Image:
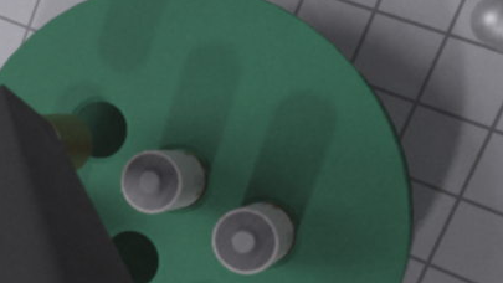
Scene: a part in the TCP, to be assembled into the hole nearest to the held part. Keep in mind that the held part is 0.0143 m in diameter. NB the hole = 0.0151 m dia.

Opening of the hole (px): (98, 129)
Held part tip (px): (64, 143)
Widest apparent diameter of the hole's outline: 58 px
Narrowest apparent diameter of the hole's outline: 54 px
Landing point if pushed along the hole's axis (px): (96, 144)
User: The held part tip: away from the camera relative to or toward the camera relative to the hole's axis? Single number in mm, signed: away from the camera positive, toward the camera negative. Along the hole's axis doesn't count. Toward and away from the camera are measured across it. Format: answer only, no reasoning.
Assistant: 0.5
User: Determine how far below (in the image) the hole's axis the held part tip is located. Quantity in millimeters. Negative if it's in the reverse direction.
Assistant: 3.8
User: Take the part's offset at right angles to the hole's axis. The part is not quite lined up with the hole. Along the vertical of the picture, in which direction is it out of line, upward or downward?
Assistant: Downward
